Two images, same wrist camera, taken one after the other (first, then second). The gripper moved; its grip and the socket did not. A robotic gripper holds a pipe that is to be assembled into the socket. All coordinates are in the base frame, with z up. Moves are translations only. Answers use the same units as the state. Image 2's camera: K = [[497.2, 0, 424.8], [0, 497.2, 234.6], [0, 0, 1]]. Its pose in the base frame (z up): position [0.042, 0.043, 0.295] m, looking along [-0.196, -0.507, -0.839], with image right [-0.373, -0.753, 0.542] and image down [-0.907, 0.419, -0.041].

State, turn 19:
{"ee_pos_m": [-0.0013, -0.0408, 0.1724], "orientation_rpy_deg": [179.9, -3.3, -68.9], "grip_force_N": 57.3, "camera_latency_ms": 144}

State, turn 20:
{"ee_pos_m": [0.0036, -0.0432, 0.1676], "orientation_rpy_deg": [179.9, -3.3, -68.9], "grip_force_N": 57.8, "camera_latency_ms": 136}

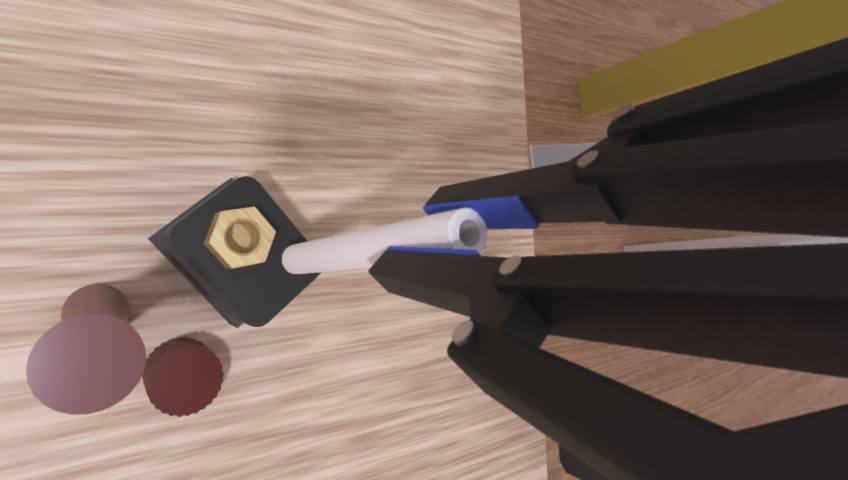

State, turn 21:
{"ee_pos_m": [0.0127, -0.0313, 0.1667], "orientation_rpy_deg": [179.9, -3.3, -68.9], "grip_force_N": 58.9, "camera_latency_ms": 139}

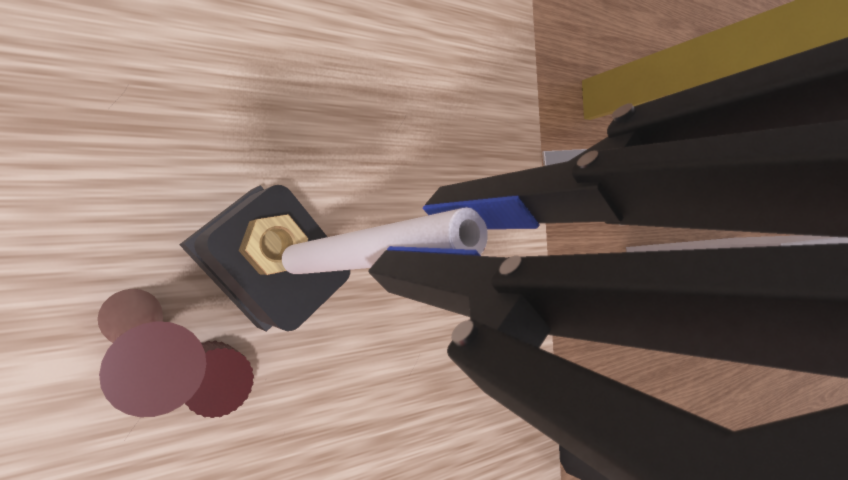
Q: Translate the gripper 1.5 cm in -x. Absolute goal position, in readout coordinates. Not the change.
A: [-0.0023, -0.0313, 0.1667]
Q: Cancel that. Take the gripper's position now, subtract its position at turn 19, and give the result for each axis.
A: [0.0140, 0.0095, -0.0057]
